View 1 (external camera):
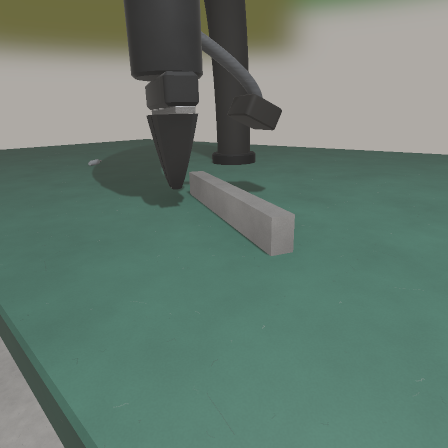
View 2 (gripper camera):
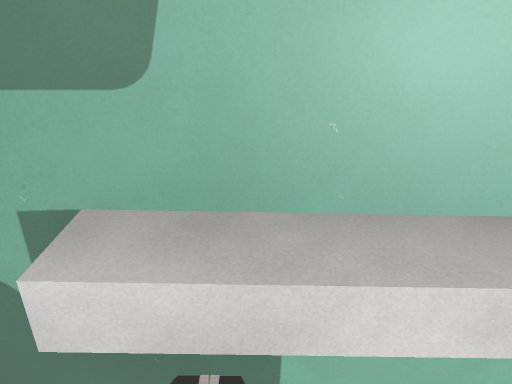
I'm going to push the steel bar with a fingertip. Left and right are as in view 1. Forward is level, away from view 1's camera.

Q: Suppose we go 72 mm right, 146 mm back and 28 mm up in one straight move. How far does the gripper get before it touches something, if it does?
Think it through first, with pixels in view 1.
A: Path of the gripper's tip: (175, 188) to (250, 189)
Height above the table: 15 mm to 44 mm
Nothing is in the way.
Answer: All the way
